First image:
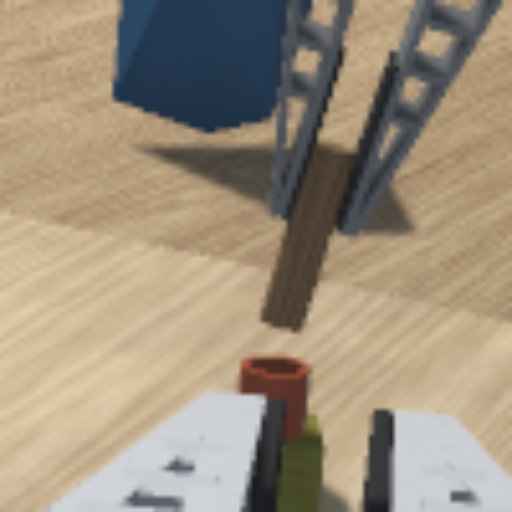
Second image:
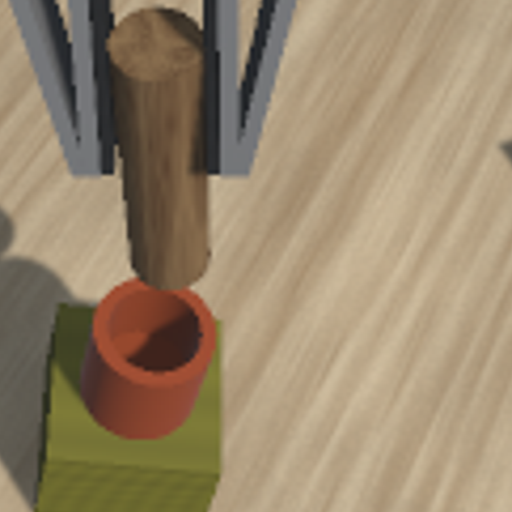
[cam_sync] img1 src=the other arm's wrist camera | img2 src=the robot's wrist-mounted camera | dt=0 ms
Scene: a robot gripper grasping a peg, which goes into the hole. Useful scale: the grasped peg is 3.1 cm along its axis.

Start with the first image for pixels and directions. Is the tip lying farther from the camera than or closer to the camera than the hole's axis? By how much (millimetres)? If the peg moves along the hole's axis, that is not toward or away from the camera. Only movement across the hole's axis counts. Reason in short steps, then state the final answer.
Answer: The first image: tip at [281, 323], hole at [275, 365]
The second image: tip at [170, 256], hole at [155, 330]
Let g be the gap along the axis, d the offset away from the first image's camera, and s the offset to the right in the first image
s ≈ 0.3 mm
In the first image it looks 7.3 mm out along the axis: 0.96 g + 0.3 d = 7.3
In the second image it looks 7.1 mm out along the axis: 0.52 g - 0.85 d - 0.13 s = 7.1
Solving: g = 8.6 mm, d = -3.1 mm
So: closer, 3.1 mm

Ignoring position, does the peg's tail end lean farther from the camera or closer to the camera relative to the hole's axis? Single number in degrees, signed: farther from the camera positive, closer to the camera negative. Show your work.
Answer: If it were straight, the peg would be seen about 74° from end-on
It's seen about 76° from end-on
Its tail end leans 76 - 74 = 2° farther from the camera, so its tip points closer to the camera
So: 2

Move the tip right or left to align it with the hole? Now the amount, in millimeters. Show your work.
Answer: Tip at [281, 323], hole at [275, 365]
Gap along the axis ≈ 8.6 mm
Pushed straight in, it lands at [276, 371]
Its miss has a component of 1.5 px right
Scale that way ≈ 5.73 px/mm
Offset = 1.5 / 5.73 = 0.3 mm
So: left, 0.3 mm

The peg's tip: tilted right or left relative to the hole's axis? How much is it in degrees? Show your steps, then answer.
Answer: Tip at [281, 323]
30 mm back along its center line: [331, 155]
If it were straight, that would be at [296, 150]
The difference has a component of 35.2 px right
At about 6.01 px/mm, that's 35.2 / 6.01 = 5.9 mm
Its tail end leans asin(5.9 / 30) = 11° that way, so its tip points left
So: left, 11°
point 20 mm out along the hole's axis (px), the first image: [285, 254]
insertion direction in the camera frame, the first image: [-0.06, 0.93, 0.37]
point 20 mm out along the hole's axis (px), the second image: [189, 217]
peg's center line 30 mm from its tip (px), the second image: [157, 55]
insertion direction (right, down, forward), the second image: [-0.19, 0.59, 0.78]
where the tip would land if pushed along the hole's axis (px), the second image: [156, 302]
